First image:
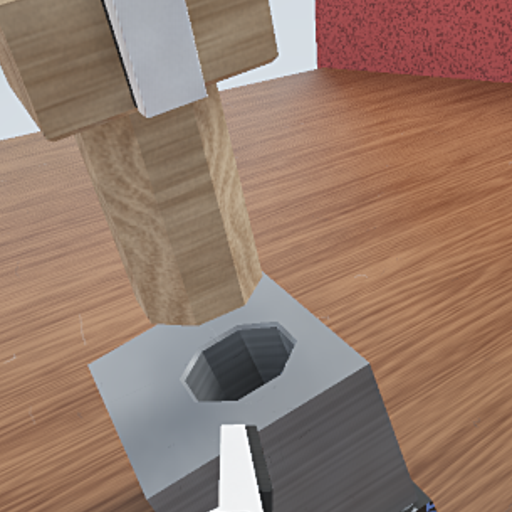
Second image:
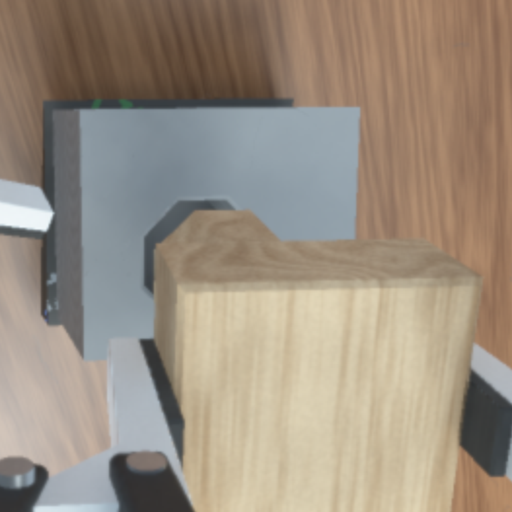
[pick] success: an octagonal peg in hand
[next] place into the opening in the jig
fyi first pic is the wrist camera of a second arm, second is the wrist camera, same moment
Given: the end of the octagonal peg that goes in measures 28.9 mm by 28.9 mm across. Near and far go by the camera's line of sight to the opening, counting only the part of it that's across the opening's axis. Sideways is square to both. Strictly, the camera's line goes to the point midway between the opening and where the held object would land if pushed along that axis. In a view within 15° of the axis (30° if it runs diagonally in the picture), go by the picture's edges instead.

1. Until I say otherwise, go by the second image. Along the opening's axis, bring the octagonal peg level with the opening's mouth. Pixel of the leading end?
[188, 256]

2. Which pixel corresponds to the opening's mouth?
[202, 259]

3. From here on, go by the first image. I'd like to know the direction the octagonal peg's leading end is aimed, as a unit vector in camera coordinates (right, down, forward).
[0.20, 0.75, 0.63]

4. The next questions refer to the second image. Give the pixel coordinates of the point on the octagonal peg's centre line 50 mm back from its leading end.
[281, 364]

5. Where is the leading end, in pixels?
[219, 274]

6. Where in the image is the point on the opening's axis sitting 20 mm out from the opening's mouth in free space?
[227, 273]

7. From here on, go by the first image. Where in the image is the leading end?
[199, 288]

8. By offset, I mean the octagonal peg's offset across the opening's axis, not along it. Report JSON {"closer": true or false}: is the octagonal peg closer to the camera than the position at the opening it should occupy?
{"closer": true}

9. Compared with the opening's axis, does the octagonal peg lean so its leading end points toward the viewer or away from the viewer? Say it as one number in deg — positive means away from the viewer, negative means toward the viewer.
+4

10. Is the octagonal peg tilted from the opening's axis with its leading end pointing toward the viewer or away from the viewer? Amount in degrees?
away, 4°

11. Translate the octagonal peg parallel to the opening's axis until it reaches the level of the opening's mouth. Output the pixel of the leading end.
[239, 368]

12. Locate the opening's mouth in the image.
[237, 360]

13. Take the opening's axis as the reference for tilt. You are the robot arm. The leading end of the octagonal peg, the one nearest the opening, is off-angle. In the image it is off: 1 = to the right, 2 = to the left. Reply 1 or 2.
2

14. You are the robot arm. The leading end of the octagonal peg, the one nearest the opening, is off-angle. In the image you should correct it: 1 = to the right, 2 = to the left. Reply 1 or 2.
1
